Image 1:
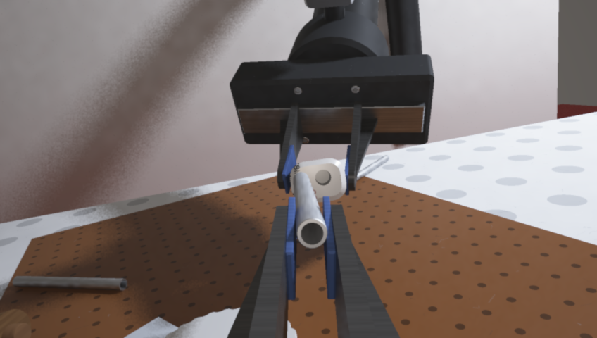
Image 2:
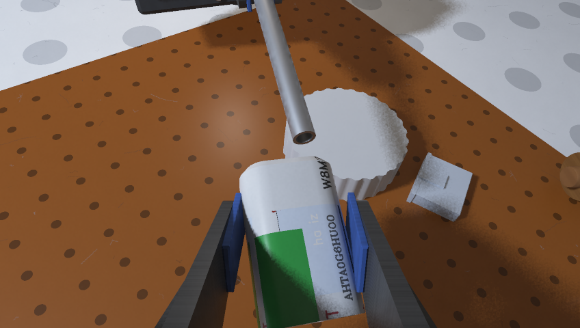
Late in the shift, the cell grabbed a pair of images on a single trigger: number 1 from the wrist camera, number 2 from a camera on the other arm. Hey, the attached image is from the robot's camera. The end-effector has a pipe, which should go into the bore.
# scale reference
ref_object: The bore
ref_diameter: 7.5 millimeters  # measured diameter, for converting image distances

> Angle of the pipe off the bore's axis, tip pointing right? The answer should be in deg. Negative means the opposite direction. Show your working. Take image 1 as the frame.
Tip at (301, 179)
50 mm back along its center line: (305, 200)
If it were straight, that would be at (296, 187)
The difference has a component of 8.4 px right
At about 3.06 px/mm, that's 8.4 / 3.06 = 2.7 mm
Its back end leans asin(2.7 / 50) = 3° that way, so its tip points left
Answer: -3

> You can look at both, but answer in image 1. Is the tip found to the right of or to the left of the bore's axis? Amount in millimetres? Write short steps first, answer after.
Tip at (301, 179), bore at (323, 177)
Gap along the axis ≈ 8.7 mm
Pushed straight in, it lands at (301, 178)
Its miss has a component of 21.7 px left
Scale that way ≈ 2.12 px/mm
Offset = 21.7 / 2.12 = 10.2 mm
Answer: left, 10.2 mm

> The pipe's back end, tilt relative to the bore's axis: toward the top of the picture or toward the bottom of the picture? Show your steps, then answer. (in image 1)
Tip at (301, 179)
50 mm back along its center line: (305, 200)
If it were straight, that would be at (296, 187)
The difference has a component of 13.7 px toward the bottom of the picture
At about 3.06 px/mm, that's 13.7 / 3.06 = 4.5 mm
Its back end leans asin(4.5 / 50) = 5° that way, so its tip points toward the top of the picture
Answer: down

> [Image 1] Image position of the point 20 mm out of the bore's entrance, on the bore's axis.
(324, 179)

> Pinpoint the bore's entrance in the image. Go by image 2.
(275, 168)

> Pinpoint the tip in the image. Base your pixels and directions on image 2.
(304, 137)

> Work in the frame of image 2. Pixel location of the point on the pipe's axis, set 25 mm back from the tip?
(286, 75)

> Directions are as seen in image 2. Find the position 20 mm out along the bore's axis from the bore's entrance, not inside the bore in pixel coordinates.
(265, 110)

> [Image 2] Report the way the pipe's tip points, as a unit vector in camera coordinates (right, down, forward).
[0.23, 0.85, -0.47]

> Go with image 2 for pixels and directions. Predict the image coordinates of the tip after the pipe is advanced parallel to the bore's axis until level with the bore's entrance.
(309, 164)

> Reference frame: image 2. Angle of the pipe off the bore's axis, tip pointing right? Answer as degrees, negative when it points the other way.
4
